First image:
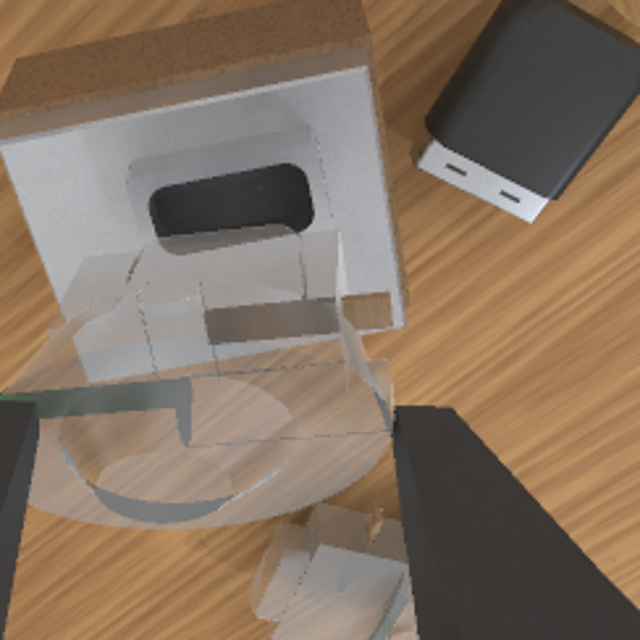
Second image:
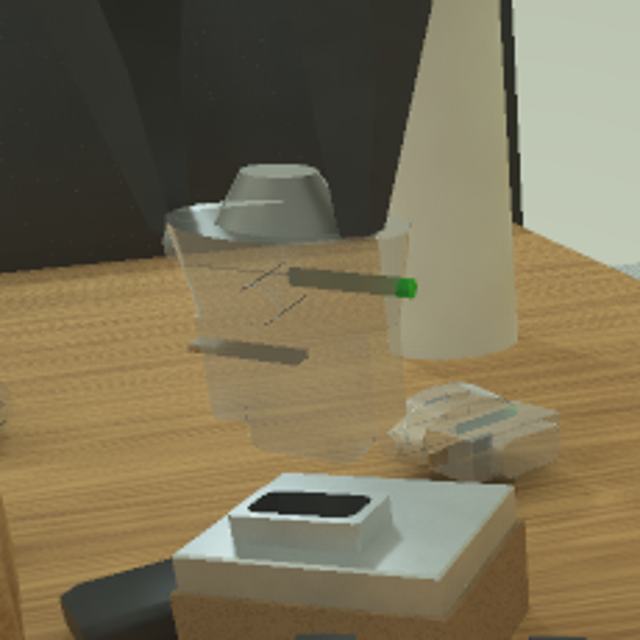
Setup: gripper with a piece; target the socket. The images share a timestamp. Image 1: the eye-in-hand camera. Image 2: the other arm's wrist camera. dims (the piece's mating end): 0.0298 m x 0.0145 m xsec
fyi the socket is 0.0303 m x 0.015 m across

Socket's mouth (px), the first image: (231, 210)
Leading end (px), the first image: (223, 266)
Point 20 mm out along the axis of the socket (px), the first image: (231, 267)
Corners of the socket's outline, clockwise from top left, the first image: (142, 190), (304, 159), (318, 229), (163, 259)
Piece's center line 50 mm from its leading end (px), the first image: (180, 424)
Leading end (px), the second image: (313, 443)
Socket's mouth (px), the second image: (309, 503)
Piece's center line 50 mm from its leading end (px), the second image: (287, 238)
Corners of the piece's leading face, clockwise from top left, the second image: (248, 448), (276, 424), (377, 439), (353, 464)
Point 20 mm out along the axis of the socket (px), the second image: (297, 426)
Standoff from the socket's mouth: 14.8 mm
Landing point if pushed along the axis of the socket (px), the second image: (321, 500)
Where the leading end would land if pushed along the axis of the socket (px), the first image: (224, 225)

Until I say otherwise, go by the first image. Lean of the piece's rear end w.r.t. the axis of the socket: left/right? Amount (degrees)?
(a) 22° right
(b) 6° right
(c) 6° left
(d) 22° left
c

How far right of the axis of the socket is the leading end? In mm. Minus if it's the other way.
-1.3

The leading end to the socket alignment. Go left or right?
Right

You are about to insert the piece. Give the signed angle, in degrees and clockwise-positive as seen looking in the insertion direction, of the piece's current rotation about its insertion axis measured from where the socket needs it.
+2°

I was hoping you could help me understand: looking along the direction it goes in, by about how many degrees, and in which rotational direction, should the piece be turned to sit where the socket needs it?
2° counterclockwise

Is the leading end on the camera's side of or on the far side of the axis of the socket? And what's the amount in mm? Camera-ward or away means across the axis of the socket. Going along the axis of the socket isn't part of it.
Far side, 3.1 mm

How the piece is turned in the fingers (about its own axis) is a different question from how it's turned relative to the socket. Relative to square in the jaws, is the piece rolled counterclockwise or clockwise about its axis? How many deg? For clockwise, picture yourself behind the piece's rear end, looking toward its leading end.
Counterclockwise, 11°

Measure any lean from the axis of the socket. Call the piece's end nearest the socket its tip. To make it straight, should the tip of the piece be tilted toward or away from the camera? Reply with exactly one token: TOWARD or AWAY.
TOWARD

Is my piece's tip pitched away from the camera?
Yes.

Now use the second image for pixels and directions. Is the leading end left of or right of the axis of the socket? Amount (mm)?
Right, 3.1 mm
